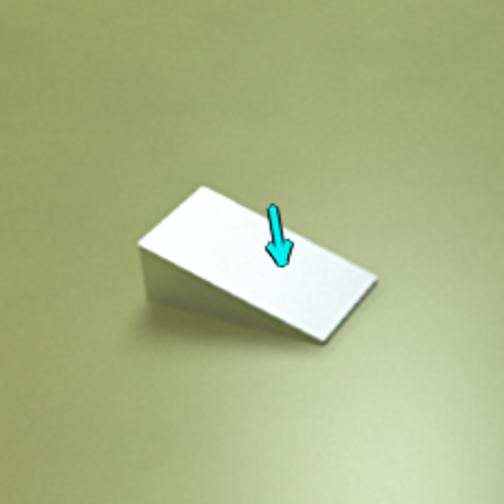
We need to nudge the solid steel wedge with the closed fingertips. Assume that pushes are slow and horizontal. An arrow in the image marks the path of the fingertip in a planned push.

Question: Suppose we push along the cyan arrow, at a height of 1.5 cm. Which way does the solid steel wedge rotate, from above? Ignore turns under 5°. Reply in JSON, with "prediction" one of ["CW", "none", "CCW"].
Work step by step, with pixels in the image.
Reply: The push goes from (272, 208) to (282, 262).
In the image, it goes mostly down.
The center of mass is at (237, 267). Projected to the push's height, it's at (236, 255).
The push's line passes right of the center of mass.
Pushing down, right of the center of mass, turns it clockwise.
Answer: {"prediction": "CW"}
